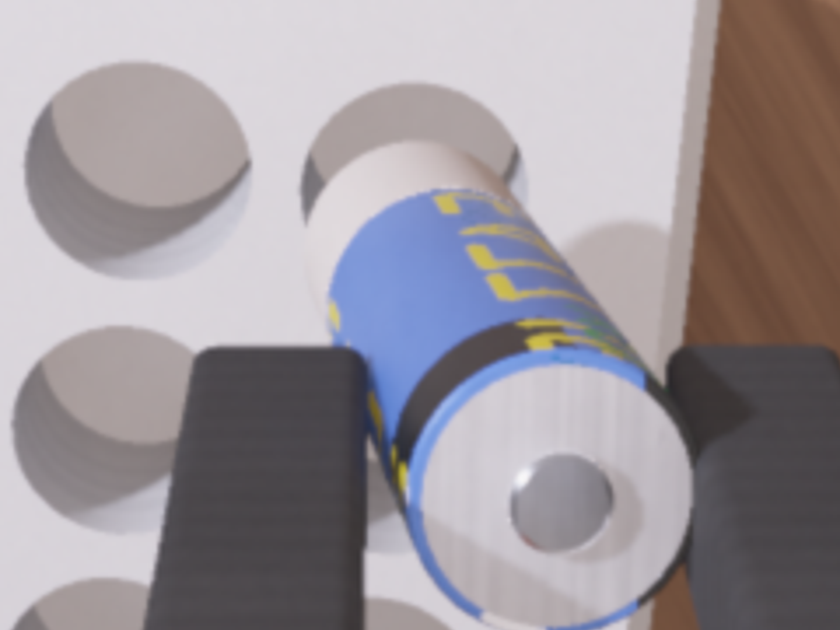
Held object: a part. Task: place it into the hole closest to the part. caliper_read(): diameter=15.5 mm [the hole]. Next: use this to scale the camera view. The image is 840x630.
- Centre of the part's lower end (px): (414, 250)
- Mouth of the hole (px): (414, 192)
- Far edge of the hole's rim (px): (417, 301)
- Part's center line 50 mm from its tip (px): (557, 497)
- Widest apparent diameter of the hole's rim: 228 px
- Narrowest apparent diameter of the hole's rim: 218 px
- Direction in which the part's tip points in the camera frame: [-0.11, -0.20, 0.97]
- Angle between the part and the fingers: 8 deg
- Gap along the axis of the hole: 13.0 mm
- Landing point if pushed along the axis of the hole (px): (412, 192)
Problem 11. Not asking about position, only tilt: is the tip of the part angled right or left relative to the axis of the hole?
Left
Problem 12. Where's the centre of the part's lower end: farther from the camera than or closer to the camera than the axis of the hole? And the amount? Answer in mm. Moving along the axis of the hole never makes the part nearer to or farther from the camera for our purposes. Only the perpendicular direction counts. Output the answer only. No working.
0.0 mm
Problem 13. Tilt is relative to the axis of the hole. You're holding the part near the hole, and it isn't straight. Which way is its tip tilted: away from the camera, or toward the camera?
away
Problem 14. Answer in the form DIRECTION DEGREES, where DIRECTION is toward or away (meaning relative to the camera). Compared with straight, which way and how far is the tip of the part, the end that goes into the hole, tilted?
away 4
